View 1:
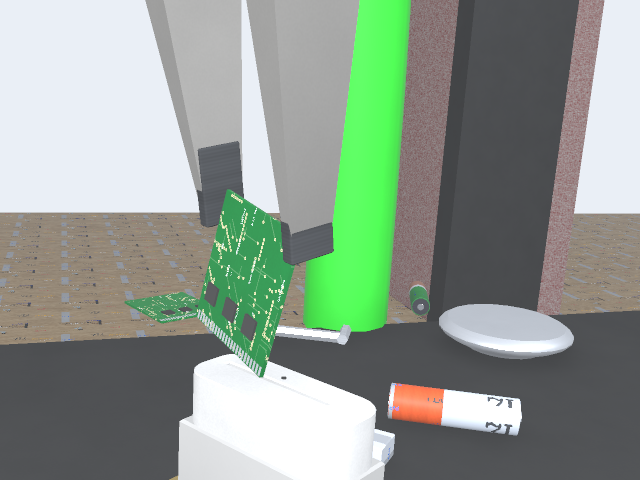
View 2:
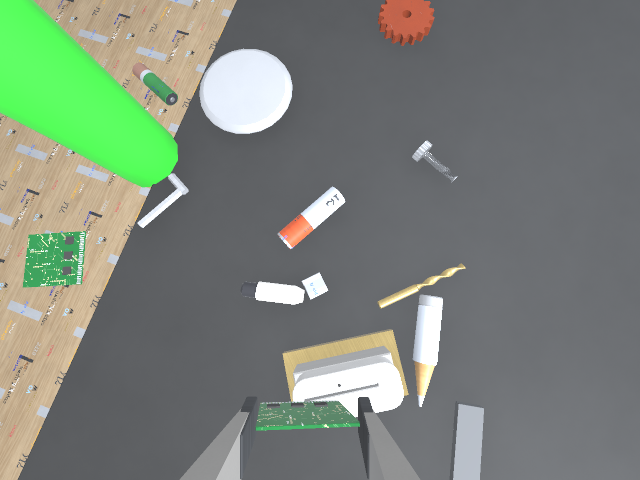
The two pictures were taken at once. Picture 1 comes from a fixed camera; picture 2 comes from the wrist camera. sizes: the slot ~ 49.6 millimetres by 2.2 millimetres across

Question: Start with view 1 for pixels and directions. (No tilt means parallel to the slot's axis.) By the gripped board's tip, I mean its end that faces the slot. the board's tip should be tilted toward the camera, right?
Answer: yes

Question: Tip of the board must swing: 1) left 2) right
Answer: 2

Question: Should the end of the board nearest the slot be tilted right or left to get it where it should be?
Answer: right

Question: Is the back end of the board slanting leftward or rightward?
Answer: It slants rightward.

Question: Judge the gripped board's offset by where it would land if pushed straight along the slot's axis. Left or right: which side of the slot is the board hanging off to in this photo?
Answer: left

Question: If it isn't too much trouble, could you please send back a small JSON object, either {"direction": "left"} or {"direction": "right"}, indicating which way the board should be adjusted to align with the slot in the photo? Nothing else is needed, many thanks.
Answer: {"direction": "right"}

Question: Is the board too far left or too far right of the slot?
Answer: left

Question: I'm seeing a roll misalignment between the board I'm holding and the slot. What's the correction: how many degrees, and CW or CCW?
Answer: 12° CCW

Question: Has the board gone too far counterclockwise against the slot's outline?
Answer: No

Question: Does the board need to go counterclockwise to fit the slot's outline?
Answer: Yes

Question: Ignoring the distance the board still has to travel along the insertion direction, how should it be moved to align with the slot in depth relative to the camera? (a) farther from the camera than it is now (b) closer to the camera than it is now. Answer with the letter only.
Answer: b

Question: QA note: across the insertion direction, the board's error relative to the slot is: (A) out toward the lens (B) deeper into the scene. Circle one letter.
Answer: B
